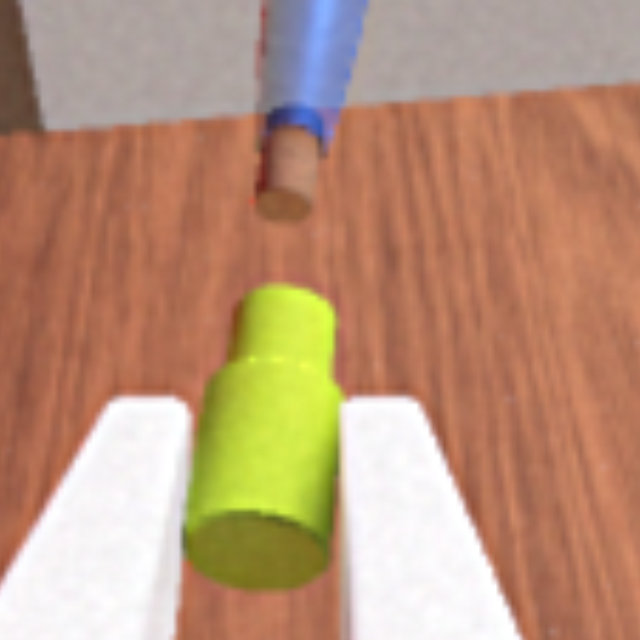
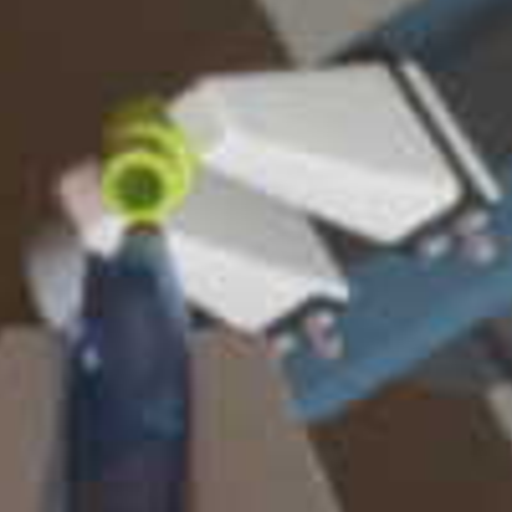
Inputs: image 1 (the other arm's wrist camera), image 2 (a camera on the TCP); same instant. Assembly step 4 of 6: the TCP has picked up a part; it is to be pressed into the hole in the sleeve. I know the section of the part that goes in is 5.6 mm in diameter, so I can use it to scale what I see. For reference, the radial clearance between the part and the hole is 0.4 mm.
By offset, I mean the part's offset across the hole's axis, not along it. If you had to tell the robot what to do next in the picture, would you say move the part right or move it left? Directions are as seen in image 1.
I'd say move it right.
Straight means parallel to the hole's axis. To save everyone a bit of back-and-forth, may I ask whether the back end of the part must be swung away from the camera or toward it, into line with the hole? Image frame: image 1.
Away
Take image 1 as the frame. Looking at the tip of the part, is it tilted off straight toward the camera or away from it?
Away
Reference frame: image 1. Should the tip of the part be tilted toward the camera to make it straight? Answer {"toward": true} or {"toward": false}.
{"toward": true}
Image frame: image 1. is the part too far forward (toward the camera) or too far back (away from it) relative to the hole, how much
too far forward, 3.4 mm
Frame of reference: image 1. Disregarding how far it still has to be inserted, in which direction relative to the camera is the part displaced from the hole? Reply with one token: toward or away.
toward
